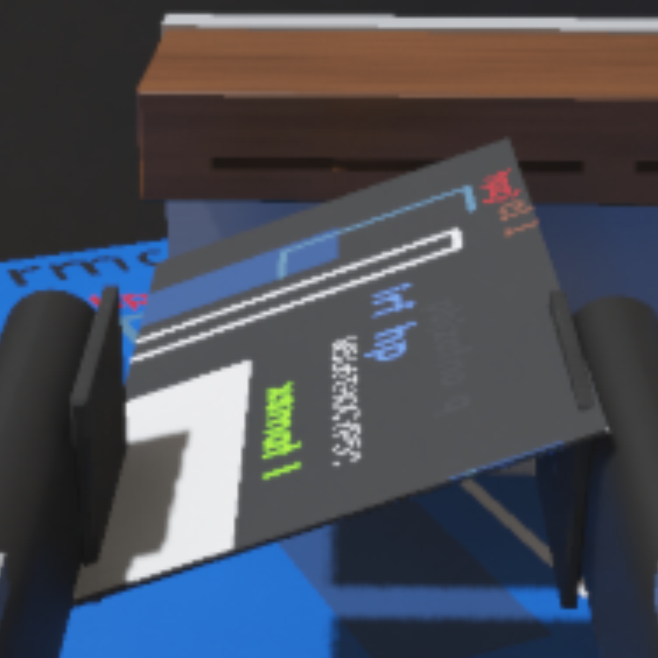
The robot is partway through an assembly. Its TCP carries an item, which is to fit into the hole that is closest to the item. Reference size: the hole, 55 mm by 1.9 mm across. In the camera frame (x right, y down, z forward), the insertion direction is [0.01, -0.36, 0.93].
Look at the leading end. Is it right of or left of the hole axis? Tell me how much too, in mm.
Left, 10.1 mm
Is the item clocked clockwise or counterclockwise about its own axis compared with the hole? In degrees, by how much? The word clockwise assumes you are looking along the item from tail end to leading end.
Counterclockwise, 21°
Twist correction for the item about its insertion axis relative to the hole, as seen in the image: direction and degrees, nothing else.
clockwise 21°
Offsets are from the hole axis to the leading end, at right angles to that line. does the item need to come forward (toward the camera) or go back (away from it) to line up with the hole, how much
forward, 2.7 mm
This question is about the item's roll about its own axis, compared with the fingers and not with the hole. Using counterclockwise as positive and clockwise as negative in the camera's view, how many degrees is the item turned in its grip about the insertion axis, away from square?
+21°
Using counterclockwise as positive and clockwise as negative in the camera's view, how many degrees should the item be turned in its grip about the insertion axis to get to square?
-21°
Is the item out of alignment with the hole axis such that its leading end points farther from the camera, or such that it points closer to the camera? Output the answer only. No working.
Closer
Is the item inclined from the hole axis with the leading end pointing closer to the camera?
Yes
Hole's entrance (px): [398, 165]
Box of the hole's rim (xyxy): [215, 157, 581, 173]
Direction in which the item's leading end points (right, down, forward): [0.00, -0.39, 0.92]
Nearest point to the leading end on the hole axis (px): [400, 182]
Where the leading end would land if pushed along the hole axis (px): [330, 185]
